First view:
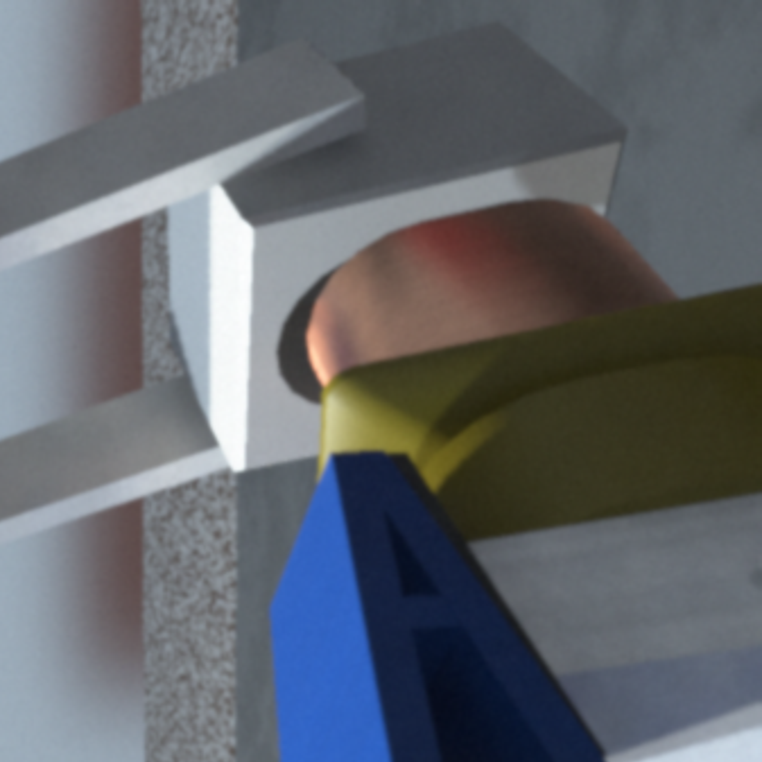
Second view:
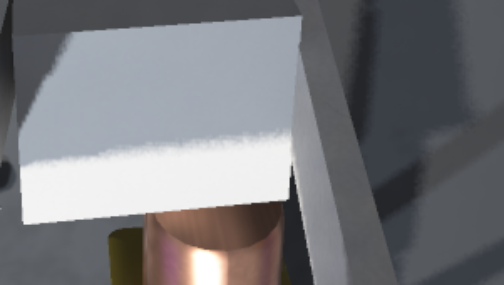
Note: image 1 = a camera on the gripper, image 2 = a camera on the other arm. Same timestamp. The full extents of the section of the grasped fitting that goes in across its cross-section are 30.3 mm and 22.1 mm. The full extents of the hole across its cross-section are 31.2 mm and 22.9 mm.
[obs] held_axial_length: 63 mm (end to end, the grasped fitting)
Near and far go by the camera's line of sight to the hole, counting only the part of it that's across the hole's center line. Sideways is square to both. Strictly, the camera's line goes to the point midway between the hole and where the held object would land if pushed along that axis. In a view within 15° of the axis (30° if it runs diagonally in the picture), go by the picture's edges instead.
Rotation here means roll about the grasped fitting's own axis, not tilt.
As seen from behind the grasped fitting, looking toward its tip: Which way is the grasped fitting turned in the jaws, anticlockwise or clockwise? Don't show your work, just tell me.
Anticlockwise
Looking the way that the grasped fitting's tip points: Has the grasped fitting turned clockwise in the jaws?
No
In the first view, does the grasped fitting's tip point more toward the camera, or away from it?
Away
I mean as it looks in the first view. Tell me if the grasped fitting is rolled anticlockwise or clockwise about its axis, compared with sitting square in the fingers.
Anticlockwise
